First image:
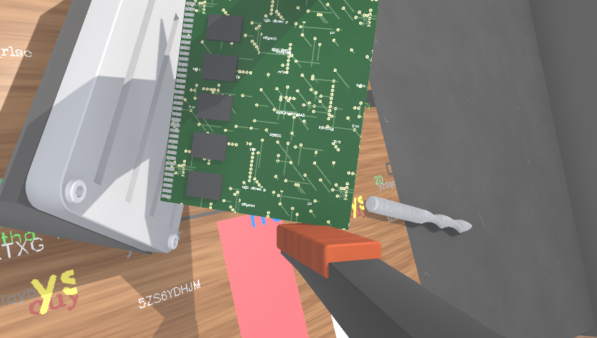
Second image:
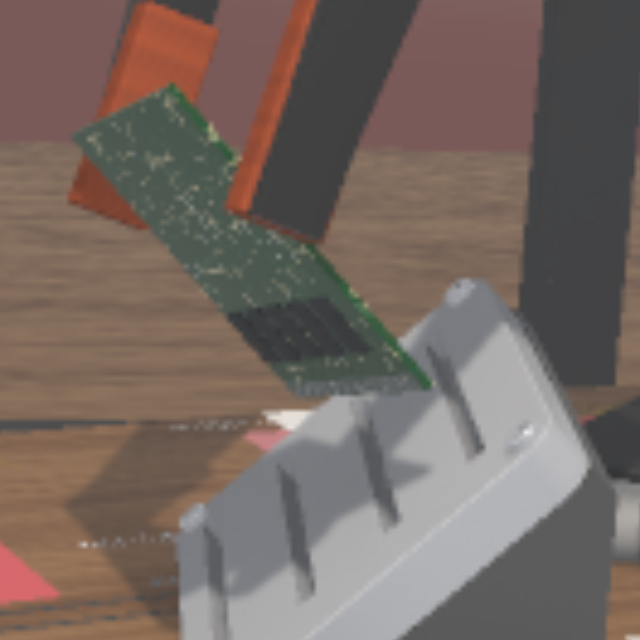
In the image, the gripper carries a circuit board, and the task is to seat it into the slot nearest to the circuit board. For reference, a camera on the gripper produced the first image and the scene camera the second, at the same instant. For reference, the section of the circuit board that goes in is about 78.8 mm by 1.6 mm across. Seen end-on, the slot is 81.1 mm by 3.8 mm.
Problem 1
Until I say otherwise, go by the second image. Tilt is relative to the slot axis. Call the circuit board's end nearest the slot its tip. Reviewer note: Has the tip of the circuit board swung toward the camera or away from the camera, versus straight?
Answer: The tip has swung 4.1° toward the camera.
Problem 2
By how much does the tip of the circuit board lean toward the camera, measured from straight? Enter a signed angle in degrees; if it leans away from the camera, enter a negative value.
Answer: 4.1°
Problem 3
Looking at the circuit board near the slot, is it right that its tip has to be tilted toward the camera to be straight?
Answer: No
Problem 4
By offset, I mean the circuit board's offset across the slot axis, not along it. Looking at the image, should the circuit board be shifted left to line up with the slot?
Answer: Yes
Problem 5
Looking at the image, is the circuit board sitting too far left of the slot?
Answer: No
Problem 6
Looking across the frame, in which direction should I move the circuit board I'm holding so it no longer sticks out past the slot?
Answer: To the left.
